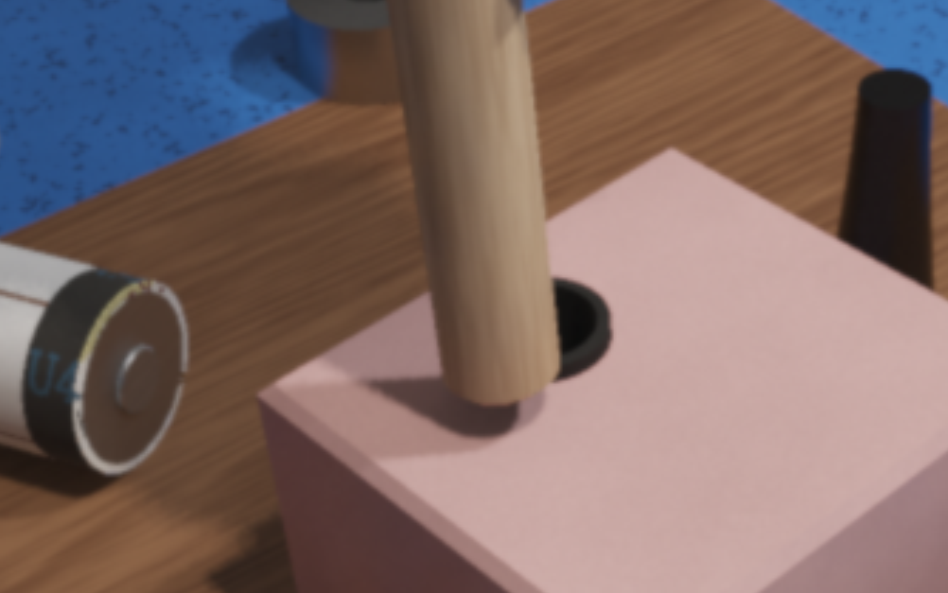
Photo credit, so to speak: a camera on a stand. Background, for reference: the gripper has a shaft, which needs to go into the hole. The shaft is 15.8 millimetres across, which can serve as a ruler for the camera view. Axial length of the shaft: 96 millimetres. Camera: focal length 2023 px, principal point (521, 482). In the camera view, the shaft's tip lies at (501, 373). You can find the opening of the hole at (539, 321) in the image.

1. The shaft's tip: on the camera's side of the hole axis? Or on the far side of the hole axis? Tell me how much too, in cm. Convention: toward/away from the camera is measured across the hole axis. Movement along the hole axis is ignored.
Camera's side, 1.4 cm

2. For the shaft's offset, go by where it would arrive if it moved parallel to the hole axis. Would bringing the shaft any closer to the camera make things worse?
Yes

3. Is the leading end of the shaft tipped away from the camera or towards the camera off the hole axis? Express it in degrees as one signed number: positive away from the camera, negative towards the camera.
-4.1

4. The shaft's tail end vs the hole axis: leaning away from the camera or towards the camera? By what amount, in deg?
Away, 4.1°

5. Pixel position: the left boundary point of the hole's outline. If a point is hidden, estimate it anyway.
(481, 326)

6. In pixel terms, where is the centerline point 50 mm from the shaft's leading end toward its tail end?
(459, 34)

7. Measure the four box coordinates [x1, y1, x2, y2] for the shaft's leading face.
[450, 342, 552, 404]

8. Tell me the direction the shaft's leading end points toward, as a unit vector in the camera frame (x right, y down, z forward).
[0.09, 0.77, 0.64]

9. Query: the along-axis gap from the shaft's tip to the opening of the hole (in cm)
0.3 cm

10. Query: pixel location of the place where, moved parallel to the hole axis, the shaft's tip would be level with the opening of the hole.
(503, 391)

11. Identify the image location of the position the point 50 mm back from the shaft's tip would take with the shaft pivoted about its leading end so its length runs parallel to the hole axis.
(470, 48)
